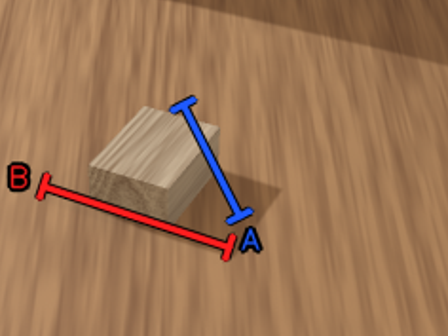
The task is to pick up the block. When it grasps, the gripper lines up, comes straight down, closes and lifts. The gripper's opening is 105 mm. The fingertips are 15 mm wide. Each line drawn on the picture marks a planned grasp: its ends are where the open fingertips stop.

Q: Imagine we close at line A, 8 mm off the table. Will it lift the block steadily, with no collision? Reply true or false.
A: false
